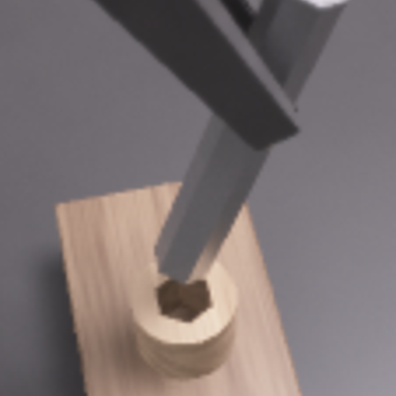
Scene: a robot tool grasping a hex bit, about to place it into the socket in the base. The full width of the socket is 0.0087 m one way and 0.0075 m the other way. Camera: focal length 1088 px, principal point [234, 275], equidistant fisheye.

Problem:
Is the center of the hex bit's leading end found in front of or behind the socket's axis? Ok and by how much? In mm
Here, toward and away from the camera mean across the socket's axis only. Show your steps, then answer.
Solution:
Tip at [179, 263], socket at [183, 297]
Gap along the axis ≈ 5.2 mm
Pushed straight in, it lands at [181, 282]
Its miss has a component of 14.7 px away from the viewer
Scale that way ≈ 6.13 px/mm
Offset = 14.7 / 6.13 = 2.4 mm
Final answer: 2.4 mm behind
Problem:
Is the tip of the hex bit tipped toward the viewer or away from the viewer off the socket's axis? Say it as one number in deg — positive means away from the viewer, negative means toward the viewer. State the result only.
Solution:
-5
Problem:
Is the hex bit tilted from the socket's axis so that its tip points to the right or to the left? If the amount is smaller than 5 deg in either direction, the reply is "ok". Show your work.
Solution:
Tip at [179, 263]
30 mm back along its center line: [251, 110]
If it were straight, that would be at [172, 121]
The difference has a component of 81.1 px to the right
At about 8.69 px/mm, that's 81.1 / 8.69 = 9.3 mm
Its rear end leans asin(9.3 / 30) = 18° that way, so its tip points to the left
Final answer: Left
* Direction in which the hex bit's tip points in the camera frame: [-0.32, 0.58, 0.75]
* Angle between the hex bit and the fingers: 47 deg
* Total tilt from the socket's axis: 19 deg
